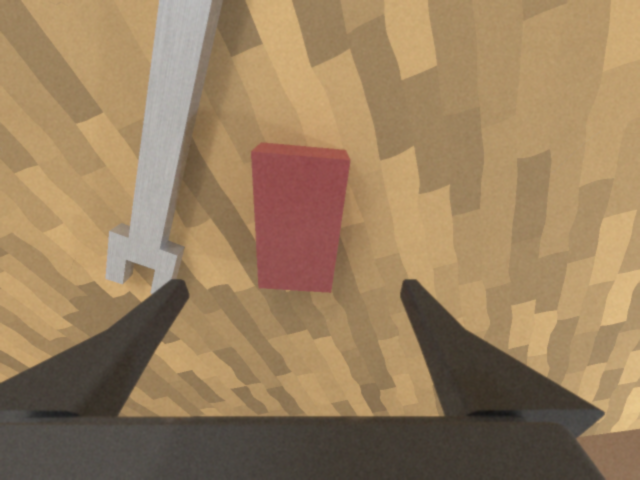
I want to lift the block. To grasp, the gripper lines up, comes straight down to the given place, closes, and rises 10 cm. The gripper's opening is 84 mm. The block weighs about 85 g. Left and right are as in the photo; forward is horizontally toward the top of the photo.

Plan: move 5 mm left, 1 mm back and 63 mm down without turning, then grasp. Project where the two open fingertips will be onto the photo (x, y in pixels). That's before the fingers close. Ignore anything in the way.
(226, 218) and (363, 218)

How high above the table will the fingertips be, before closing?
7 mm

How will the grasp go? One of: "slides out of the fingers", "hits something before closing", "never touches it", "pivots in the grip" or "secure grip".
secure grip

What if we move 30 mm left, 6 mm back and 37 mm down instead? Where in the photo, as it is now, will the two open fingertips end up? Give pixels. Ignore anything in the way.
(165, 249) and (323, 249)

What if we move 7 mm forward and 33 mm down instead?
(213, 232) and (384, 232)

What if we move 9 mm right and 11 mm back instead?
(215, 307) and (418, 307)

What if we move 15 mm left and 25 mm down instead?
(179, 251) and (354, 251)

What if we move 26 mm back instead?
(203, 332) and (391, 331)

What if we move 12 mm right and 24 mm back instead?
(230, 329) and (419, 329)

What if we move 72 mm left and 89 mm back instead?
(105, 404) and (250, 404)

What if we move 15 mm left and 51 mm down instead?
(201, 227) and (349, 227)
